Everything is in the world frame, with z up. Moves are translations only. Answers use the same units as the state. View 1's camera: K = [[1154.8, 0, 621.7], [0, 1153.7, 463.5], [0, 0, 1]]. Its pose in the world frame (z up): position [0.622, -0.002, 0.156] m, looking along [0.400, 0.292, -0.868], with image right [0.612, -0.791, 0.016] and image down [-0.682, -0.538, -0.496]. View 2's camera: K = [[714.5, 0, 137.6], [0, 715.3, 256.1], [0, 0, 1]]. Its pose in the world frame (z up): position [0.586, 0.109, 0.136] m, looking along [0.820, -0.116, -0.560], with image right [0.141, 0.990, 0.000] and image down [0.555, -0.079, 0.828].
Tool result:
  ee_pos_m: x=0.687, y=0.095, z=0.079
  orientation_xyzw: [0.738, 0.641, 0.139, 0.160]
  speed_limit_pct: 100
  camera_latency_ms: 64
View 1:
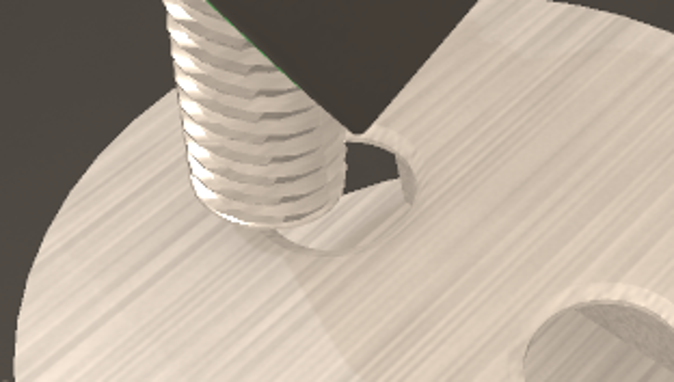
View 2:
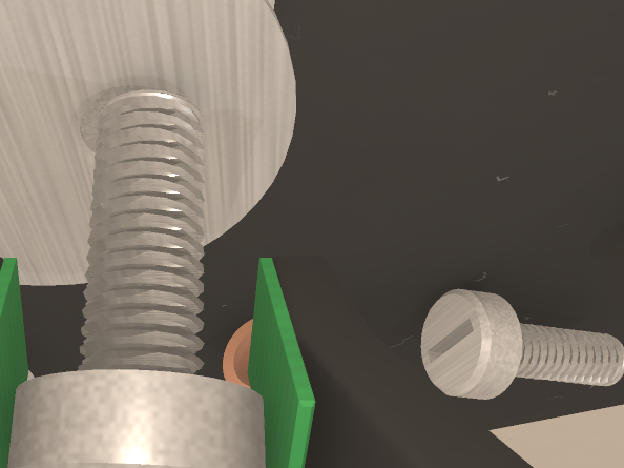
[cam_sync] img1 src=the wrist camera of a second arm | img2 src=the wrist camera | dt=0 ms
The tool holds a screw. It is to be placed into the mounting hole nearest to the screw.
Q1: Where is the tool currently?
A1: x=0.687, y=0.095, z=0.079
